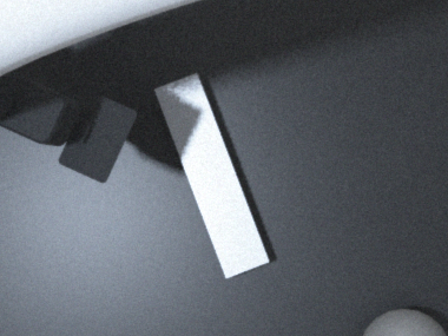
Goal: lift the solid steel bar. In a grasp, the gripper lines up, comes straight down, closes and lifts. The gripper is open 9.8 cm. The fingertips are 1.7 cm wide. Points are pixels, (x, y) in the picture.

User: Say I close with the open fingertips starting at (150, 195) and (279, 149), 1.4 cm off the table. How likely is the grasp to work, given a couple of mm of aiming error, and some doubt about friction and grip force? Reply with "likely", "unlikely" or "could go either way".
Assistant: likely
